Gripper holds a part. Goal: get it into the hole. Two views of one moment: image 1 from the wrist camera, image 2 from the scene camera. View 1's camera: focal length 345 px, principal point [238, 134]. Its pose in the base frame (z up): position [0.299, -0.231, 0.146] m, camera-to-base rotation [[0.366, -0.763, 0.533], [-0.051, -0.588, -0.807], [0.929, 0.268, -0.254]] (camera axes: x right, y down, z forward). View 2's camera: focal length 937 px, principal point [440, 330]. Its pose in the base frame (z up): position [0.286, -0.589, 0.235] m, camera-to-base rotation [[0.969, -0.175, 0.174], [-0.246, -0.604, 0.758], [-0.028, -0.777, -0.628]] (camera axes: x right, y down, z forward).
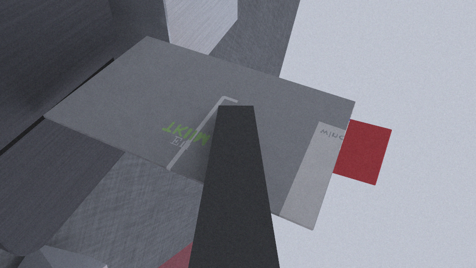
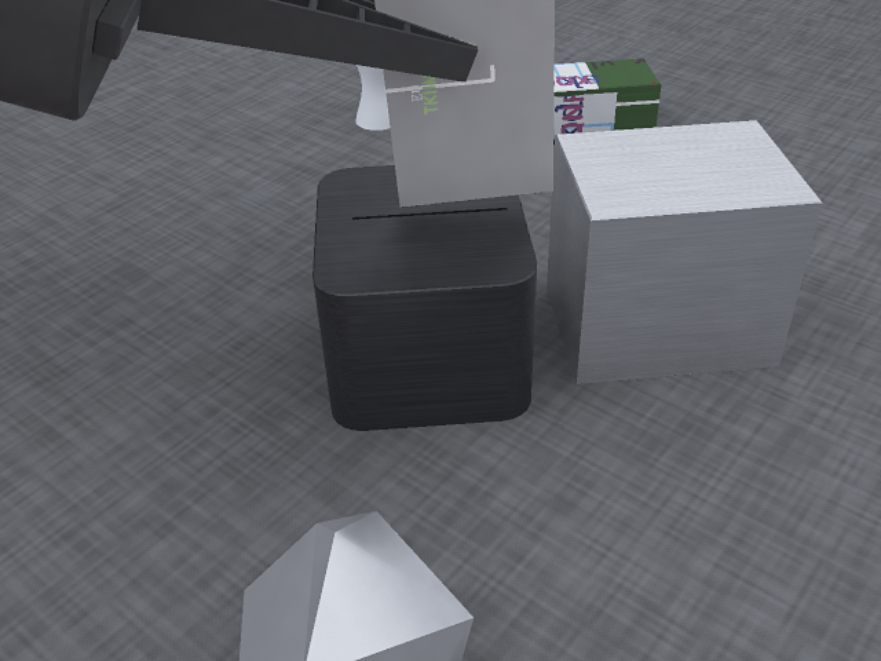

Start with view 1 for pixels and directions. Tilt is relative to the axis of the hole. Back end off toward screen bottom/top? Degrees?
Toward screen bottom, 4°

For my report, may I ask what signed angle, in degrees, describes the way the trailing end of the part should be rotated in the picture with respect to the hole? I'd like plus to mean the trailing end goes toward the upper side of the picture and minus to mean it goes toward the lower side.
+4°

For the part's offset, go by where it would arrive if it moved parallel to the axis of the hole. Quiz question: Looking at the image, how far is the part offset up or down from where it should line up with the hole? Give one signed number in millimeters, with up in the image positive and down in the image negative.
+13.5 mm

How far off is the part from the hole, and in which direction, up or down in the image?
13.5 mm up

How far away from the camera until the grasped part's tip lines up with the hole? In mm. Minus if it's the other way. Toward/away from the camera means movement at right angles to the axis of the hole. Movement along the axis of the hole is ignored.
-10.0
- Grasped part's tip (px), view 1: [102, 70]
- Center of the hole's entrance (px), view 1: [63, 100]
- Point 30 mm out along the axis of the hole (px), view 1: [141, 123]
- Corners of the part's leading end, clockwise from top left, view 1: [46, 112], [144, 37], [144, 39], [47, 114]
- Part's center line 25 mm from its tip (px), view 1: [161, 92]
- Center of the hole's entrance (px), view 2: [430, 213]
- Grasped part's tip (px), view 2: [476, 198]
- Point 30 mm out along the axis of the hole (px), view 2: [426, 136]
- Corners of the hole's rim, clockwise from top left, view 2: [354, 217], [504, 207], [505, 210], [354, 219]
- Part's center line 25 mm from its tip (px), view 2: [472, 136]
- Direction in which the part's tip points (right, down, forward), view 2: [0.07, 0.74, 0.67]
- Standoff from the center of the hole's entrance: 3.5 mm
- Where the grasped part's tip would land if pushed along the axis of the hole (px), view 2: [476, 207]
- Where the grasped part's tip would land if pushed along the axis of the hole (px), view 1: [94, 68]

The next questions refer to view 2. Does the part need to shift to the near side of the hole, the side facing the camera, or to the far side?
near

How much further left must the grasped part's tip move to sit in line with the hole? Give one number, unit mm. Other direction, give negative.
16.4
